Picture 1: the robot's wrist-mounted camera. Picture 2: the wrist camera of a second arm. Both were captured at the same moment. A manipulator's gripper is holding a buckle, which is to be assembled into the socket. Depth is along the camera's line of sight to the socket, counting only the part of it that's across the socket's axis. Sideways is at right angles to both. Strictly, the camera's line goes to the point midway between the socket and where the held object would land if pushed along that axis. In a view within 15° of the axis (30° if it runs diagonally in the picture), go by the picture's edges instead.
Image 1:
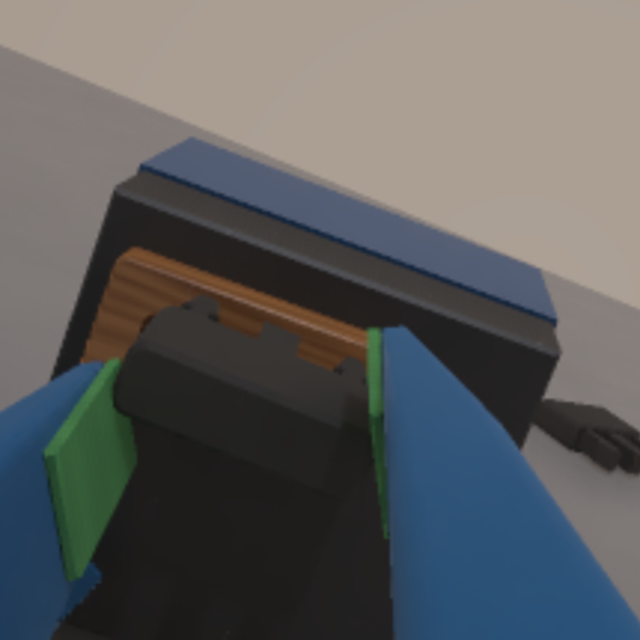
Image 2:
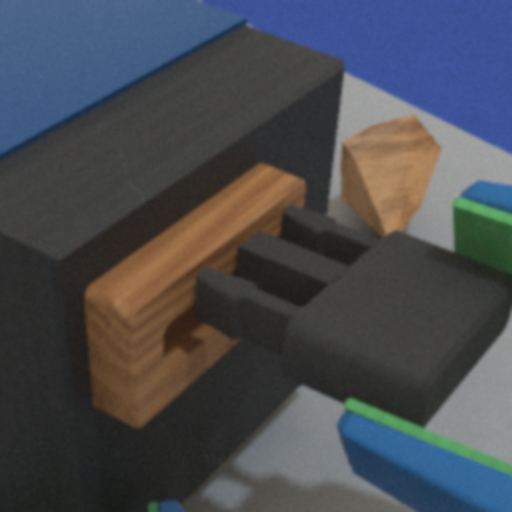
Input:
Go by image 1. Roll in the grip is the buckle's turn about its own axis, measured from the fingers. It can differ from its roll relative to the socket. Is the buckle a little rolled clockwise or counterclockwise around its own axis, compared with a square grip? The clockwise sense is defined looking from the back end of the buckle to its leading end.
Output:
Clockwise
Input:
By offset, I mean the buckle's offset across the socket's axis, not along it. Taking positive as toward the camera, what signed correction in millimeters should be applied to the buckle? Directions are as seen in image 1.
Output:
-6.3 mm
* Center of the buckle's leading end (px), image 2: [244, 258]
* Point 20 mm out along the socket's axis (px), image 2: [332, 351]
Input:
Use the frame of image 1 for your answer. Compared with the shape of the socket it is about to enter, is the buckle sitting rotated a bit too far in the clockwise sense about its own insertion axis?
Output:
Yes
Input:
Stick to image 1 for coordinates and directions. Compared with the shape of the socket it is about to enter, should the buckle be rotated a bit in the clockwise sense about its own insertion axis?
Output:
No
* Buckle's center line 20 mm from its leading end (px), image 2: [355, 305]
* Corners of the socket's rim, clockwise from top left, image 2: [163, 328], [281, 232], [277, 278], [163, 375]
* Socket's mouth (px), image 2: [225, 301]
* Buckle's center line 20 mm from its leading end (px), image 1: [260, 384]
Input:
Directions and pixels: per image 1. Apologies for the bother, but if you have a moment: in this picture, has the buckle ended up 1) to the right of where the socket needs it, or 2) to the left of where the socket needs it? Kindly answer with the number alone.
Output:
1
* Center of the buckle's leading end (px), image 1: [274, 350]
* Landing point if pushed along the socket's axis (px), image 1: [274, 349]
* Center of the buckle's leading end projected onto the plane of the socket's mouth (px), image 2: [242, 257]
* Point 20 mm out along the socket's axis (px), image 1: [214, 409]
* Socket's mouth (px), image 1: [235, 372]
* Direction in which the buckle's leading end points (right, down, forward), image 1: [-0.08, -0.22, 0.97]
